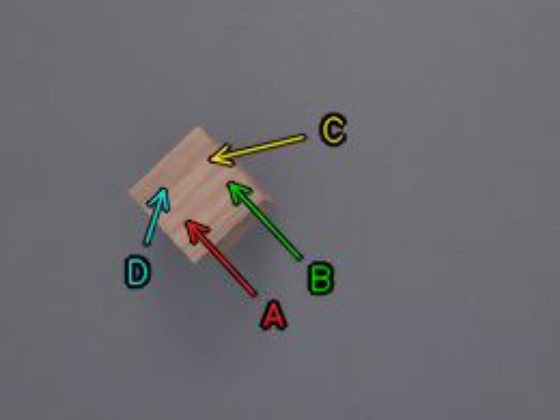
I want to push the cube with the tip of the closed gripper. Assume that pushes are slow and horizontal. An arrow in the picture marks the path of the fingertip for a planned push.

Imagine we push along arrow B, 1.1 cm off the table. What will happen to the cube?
It slides, and turns counterclockwise by about 35° (seen from above).
